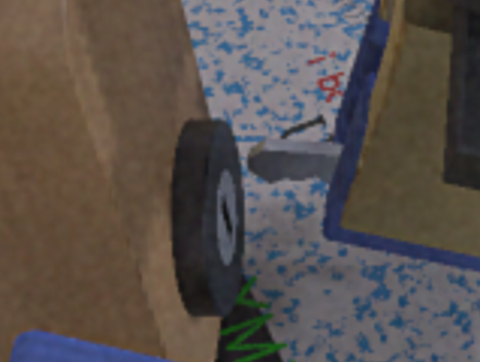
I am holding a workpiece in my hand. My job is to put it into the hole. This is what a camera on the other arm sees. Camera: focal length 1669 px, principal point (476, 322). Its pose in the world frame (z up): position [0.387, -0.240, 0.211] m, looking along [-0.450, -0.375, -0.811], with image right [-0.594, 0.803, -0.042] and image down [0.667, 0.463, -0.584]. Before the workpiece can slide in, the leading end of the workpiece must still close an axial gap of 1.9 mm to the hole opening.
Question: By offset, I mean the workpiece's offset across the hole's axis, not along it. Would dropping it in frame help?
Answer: Yes
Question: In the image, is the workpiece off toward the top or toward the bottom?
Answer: Top
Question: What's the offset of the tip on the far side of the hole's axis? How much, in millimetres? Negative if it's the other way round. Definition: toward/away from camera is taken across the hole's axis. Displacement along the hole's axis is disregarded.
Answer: +8.0
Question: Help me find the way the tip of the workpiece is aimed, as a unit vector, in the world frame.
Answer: [0.47, -0.88, -0.01]
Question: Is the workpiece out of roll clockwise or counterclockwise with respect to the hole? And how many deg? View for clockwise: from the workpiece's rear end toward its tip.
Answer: Clockwise, 1.4 deg
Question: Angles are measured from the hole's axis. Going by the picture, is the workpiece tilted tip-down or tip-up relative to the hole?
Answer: tip-up
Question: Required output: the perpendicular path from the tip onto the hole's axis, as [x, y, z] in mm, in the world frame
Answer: [9.6, 6.6, 0.6]
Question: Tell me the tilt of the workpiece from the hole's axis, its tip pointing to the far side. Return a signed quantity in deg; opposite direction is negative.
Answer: +4.8
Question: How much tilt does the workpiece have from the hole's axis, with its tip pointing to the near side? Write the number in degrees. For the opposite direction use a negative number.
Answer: -4.8
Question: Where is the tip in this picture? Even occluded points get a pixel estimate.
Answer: (249, 160)
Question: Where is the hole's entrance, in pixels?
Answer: (226, 217)
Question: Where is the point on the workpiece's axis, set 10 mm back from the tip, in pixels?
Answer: (314, 165)
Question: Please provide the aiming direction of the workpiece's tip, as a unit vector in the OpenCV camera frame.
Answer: [-0.99, -0.09, 0.13]
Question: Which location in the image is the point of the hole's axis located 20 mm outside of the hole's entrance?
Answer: (363, 217)
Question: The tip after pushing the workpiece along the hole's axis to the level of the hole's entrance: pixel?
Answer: (236, 160)
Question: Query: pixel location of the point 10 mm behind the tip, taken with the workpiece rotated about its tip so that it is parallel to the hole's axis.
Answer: (315, 159)
